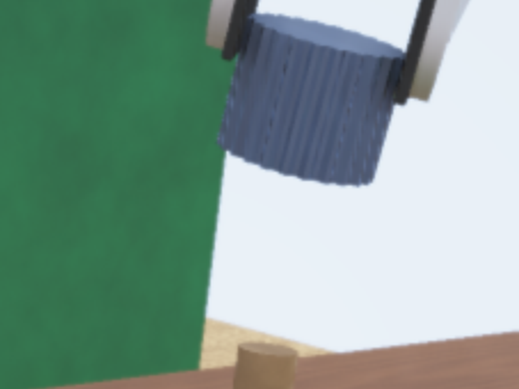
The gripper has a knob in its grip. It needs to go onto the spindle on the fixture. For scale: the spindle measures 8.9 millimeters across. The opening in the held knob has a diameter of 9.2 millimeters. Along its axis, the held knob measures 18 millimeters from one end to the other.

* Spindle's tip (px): (268, 348)
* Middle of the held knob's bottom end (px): (295, 160)
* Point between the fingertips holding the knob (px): (318, 70)
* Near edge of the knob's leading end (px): (291, 176)
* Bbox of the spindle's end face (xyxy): [238, 341, 298, 355]
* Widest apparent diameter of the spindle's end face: 60 px
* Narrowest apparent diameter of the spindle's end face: 11 px
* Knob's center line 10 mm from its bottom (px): (313, 92)
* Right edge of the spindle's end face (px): (298, 352)
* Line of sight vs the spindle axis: 79.2 degrees
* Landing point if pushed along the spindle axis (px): (269, 350)
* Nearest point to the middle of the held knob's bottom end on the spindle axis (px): (293, 159)
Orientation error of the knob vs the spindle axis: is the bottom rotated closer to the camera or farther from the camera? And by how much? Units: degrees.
6.8 degrees farther
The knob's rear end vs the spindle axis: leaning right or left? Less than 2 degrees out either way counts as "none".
Right
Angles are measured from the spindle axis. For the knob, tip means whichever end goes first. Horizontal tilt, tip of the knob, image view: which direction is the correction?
Right
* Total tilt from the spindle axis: 9.8 degrees
